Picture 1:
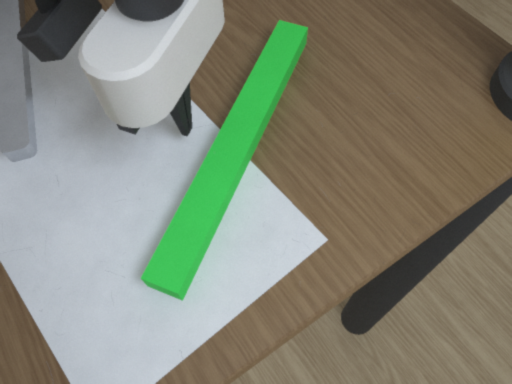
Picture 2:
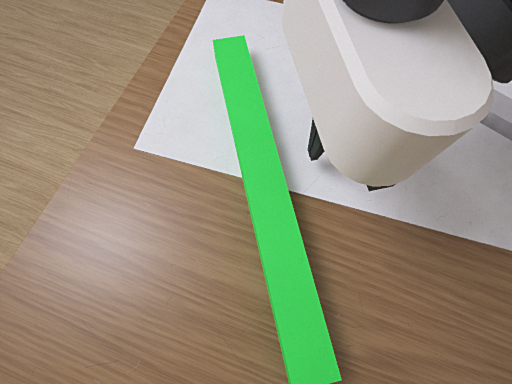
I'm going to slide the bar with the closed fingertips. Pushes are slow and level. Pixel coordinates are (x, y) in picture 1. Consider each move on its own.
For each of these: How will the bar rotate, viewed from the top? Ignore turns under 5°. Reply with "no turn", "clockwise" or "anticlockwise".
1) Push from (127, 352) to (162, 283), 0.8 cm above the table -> no turn
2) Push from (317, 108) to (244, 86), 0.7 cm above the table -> anticlockwise
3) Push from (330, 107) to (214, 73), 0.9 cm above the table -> anticlockwise
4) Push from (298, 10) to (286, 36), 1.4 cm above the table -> no turn
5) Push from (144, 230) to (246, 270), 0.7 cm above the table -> anticlockwise
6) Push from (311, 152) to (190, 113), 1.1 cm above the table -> anticlockwise
